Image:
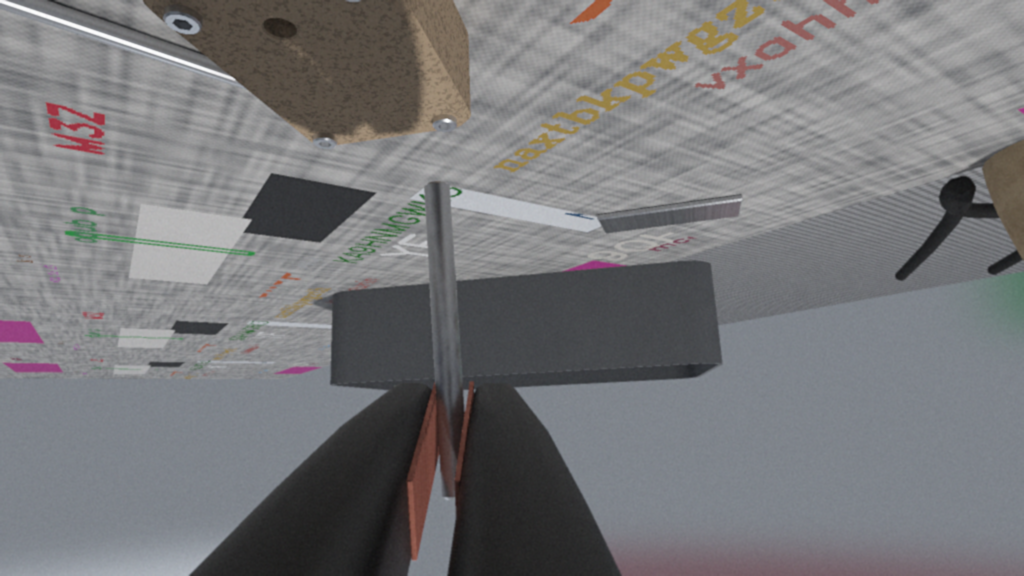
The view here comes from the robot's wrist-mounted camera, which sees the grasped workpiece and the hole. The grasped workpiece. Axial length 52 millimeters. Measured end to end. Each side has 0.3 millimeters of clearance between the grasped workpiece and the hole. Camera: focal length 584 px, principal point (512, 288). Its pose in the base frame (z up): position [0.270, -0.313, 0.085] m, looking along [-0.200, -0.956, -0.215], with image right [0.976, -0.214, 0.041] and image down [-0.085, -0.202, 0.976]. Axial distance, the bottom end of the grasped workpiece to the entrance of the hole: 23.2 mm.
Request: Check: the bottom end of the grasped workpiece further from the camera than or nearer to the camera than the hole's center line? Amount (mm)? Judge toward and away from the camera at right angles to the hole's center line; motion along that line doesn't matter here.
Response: Further, 5.3 mm

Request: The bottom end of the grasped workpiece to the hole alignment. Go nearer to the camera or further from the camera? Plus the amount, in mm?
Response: Nearer, 5.3 mm

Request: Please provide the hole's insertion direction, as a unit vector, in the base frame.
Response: [0.00, 0.00, -1.00]

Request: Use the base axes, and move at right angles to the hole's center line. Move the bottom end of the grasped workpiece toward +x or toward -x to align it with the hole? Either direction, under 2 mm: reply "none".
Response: -x

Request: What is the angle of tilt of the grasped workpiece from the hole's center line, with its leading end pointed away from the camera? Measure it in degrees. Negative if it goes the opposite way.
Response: -1

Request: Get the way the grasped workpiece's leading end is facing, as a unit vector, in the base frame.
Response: [-0.03, 0.04, -1.00]

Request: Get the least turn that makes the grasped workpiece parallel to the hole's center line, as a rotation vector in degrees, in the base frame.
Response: [-2, -2, 0]

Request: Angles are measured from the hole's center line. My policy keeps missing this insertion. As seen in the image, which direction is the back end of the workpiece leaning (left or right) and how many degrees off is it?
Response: Right, 3 degrees

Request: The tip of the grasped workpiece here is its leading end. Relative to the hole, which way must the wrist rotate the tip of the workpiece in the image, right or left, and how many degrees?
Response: Right, 3 degrees

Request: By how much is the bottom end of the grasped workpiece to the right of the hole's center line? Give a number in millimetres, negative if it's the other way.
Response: 25.9

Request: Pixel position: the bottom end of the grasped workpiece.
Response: (436, 184)

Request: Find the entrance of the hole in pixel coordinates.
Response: (280, 29)

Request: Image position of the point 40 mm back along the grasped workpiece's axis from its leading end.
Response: (451, 418)

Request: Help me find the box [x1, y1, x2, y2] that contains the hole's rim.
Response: [263, 19, 297, 39]

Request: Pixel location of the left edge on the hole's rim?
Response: (263, 27)

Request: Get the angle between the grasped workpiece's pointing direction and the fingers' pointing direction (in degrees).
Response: 62 degrees

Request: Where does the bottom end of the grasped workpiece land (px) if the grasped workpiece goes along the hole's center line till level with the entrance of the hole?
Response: (435, 65)
